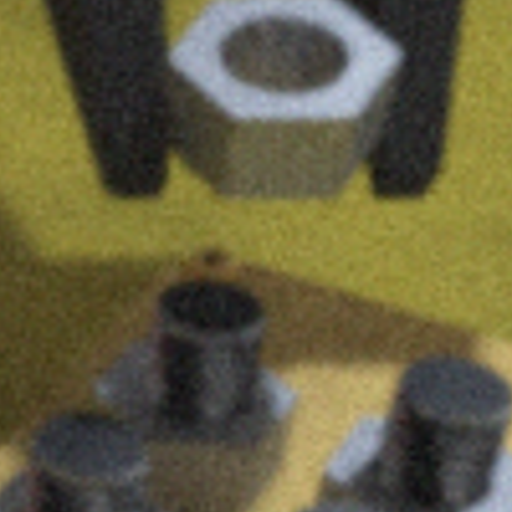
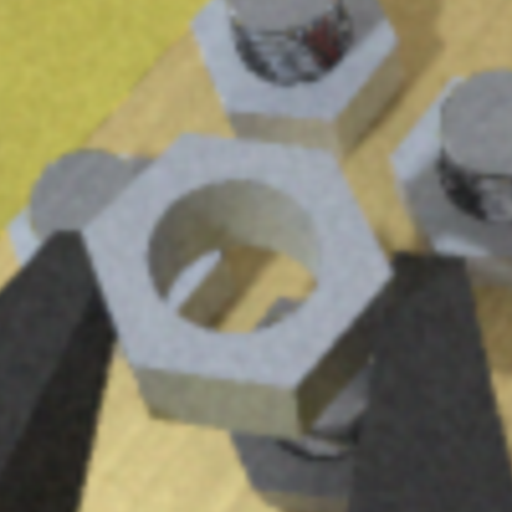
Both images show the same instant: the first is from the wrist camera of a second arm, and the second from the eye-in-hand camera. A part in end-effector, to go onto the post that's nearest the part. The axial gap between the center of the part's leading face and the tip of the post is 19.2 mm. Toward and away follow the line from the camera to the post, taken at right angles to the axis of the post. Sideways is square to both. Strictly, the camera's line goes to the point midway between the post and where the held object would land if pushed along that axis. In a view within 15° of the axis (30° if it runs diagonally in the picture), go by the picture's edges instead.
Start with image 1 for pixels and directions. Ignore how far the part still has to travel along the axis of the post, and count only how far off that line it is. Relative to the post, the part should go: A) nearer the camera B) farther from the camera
A

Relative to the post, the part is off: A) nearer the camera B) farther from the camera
B

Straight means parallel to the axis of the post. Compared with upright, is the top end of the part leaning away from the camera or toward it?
toward

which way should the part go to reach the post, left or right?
left

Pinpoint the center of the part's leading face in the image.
[268, 138]

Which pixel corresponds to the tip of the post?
[211, 306]

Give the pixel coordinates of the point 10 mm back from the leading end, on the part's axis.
[283, 56]

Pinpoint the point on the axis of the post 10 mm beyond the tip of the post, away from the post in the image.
[228, 224]

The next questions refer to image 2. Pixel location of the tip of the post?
[310, 368]

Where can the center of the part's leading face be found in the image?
[245, 317]

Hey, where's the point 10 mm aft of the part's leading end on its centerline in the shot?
[235, 255]

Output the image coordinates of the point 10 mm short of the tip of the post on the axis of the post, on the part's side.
[296, 337]

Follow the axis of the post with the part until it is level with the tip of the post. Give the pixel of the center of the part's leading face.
[279, 380]

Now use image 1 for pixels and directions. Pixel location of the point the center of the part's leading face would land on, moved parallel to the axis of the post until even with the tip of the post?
[234, 300]

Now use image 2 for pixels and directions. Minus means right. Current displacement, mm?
3 mm

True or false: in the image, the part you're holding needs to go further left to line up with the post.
False
